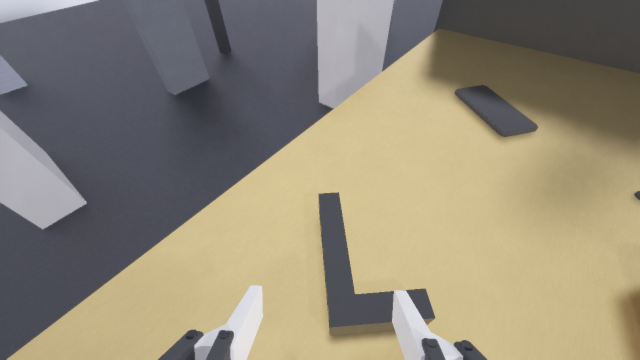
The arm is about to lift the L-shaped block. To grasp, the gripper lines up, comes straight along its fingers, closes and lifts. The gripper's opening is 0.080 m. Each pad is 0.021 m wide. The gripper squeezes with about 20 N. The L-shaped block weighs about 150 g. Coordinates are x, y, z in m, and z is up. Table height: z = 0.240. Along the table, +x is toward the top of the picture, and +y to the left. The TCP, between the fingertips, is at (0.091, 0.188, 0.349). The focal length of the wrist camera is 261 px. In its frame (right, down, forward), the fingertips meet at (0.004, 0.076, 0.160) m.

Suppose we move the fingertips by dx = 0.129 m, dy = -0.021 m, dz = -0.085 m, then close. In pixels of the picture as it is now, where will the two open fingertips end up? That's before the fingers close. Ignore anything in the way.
(309, 208) and (377, 210)

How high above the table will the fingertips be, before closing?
0.025 m

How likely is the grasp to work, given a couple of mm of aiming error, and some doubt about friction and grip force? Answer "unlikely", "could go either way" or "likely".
likely

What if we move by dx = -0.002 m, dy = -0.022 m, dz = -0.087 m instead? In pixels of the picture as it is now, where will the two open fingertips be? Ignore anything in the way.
(305, 334) and (399, 338)

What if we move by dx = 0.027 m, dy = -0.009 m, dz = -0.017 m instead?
(283, 269) and (393, 272)

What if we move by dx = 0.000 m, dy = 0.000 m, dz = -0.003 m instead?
(263, 303) and (391, 307)

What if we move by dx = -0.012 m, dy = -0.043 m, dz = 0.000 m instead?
(332, 322) and (471, 327)
